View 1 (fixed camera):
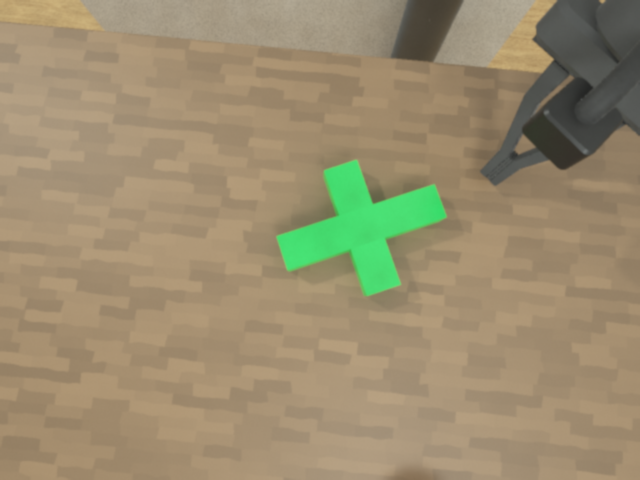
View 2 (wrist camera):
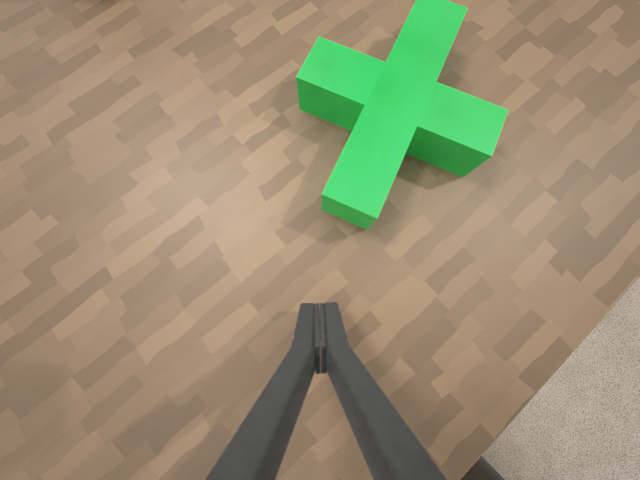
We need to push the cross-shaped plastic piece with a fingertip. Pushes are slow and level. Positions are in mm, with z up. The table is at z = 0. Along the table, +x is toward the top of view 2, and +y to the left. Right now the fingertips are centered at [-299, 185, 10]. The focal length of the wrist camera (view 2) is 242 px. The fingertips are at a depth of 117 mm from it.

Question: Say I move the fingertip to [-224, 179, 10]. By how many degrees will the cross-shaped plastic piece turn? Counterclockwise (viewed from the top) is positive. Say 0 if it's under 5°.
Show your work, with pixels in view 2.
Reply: The push goes from [319, 315] to [331, 171].
In view 2, it goes mostly up.
The center of mass is at [393, 109].
The push's line passes left of the center of mass.
Pushing up, left of the center of mass, turns it clockwise.
Answer: -9
